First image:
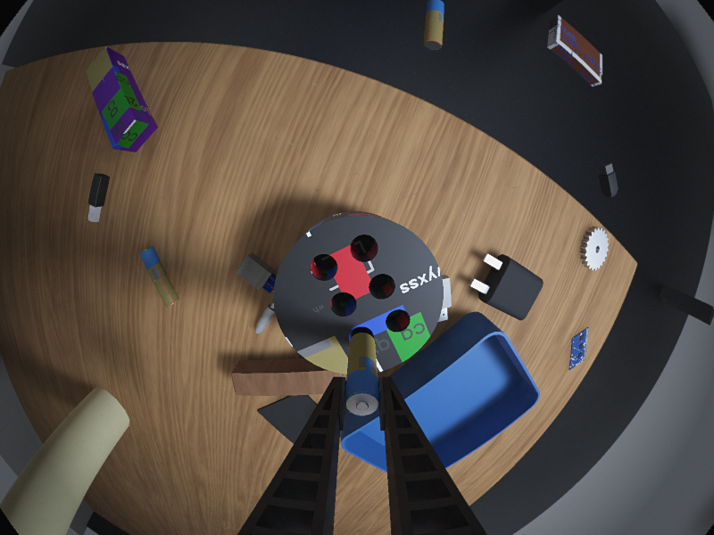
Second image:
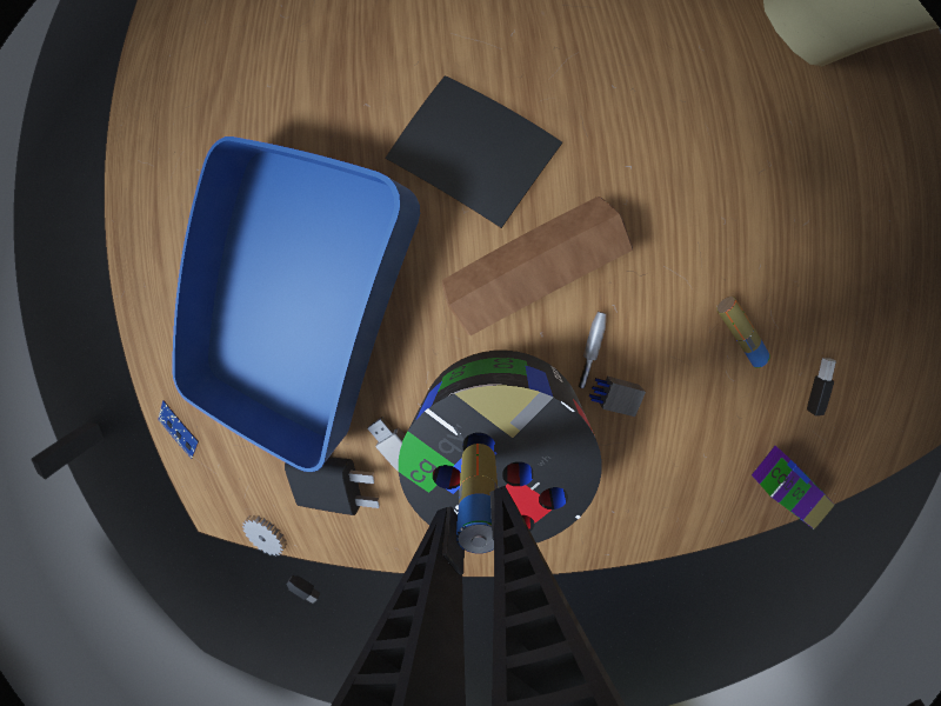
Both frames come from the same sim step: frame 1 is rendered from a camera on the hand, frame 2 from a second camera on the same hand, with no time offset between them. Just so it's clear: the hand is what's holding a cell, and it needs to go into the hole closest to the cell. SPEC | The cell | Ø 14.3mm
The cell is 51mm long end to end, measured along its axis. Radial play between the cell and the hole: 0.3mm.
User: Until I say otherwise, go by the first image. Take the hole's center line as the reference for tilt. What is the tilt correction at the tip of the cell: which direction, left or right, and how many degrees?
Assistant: Left, 5°
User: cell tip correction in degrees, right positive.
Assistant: -5
